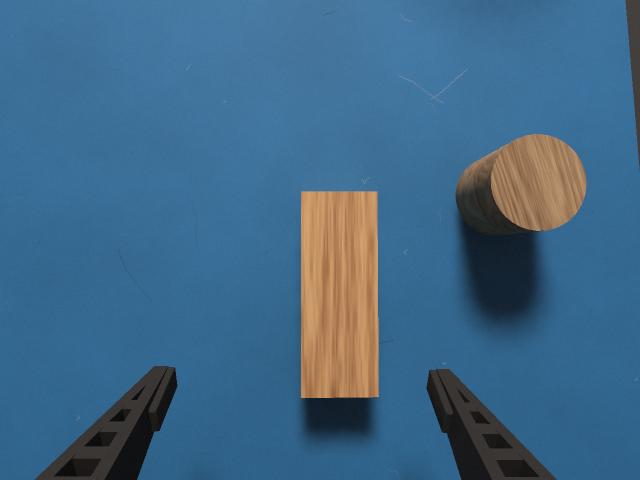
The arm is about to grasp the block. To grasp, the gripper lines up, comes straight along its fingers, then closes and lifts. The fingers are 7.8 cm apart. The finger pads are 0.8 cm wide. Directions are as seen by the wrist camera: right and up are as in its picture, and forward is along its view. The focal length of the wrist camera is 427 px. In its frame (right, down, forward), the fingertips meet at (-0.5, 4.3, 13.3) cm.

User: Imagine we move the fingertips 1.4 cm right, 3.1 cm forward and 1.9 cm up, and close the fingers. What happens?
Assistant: It's held firmly, and lifts cleanly.
